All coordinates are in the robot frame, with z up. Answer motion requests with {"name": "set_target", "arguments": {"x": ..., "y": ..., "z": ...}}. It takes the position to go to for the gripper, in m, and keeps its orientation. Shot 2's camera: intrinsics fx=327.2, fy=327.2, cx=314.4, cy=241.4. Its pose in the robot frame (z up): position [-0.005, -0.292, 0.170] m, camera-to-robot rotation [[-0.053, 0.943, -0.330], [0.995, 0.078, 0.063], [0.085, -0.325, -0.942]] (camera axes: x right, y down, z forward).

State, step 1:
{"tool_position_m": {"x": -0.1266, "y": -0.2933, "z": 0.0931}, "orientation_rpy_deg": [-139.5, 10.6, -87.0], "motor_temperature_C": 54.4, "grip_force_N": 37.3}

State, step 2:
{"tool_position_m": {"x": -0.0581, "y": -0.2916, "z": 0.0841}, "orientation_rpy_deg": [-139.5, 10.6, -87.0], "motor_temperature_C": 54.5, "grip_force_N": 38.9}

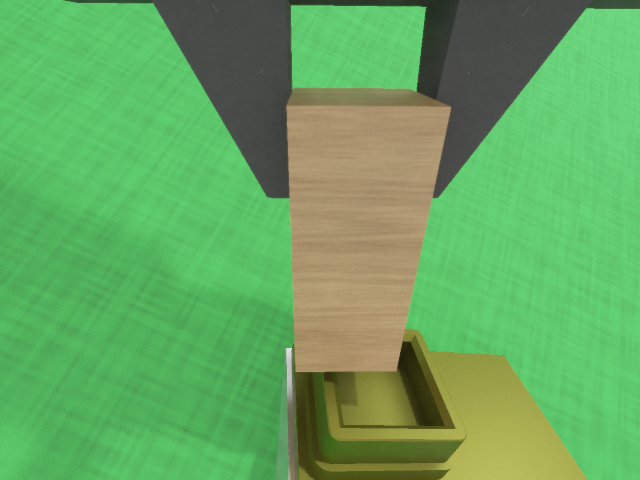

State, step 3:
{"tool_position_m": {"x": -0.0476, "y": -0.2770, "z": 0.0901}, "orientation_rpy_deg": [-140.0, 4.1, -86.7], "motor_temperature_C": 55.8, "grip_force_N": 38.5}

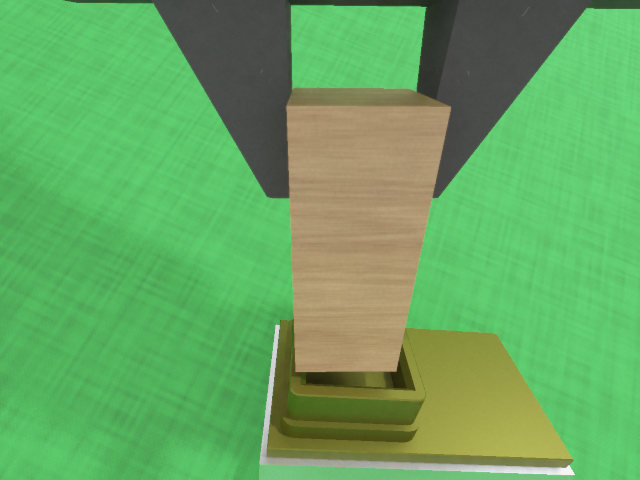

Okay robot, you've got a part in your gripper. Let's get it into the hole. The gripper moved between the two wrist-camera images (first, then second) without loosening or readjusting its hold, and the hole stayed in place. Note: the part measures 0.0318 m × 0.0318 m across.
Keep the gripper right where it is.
{"name": "set_target", "arguments": {"x": -0.0476, "y": -0.2770, "z": 0.0901}}
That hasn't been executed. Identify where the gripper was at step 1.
{"x": -0.1266, "y": -0.2933, "z": 0.0931}
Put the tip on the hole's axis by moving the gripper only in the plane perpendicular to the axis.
{"name": "set_target", "arguments": {"x": -0.0476, "y": -0.2726, "z": 0.0901}}
